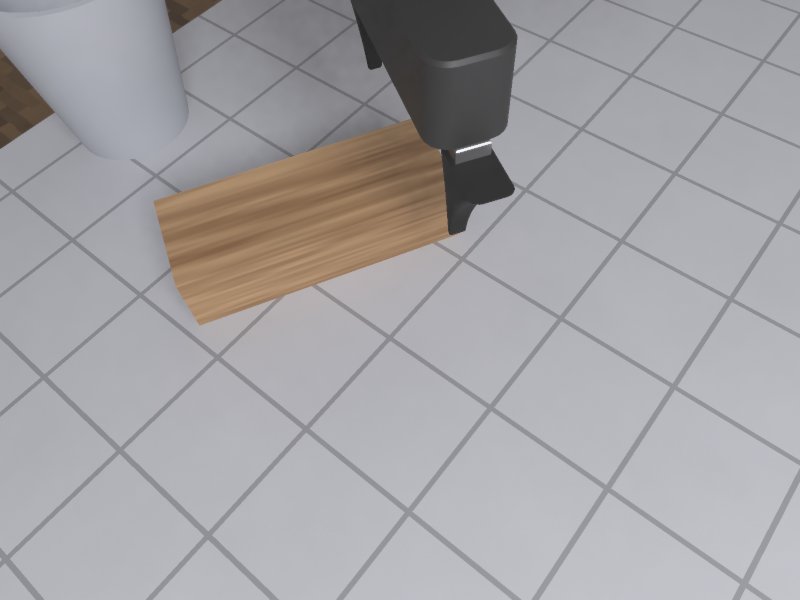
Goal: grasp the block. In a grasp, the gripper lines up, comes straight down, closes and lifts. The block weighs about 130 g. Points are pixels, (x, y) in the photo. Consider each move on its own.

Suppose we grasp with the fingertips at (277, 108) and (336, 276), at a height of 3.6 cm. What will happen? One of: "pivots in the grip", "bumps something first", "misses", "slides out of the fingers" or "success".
misses

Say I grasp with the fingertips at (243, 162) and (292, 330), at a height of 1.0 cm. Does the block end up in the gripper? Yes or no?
Yes

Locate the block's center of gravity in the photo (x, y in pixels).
(312, 217)

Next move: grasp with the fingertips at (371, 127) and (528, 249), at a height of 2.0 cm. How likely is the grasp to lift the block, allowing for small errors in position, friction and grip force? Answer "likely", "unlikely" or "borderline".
unlikely

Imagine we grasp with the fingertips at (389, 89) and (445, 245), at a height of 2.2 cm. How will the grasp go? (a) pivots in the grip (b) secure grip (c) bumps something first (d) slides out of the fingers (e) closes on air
b

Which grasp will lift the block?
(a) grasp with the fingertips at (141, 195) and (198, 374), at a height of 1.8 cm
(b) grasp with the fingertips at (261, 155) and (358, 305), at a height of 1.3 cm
(b)

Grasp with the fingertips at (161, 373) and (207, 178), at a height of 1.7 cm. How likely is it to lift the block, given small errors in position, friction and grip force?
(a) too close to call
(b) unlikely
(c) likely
b

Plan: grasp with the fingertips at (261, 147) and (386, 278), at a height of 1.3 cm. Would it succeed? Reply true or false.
true

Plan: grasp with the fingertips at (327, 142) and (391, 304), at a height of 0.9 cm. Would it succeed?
Yes

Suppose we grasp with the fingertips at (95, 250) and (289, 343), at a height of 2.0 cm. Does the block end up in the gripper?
No
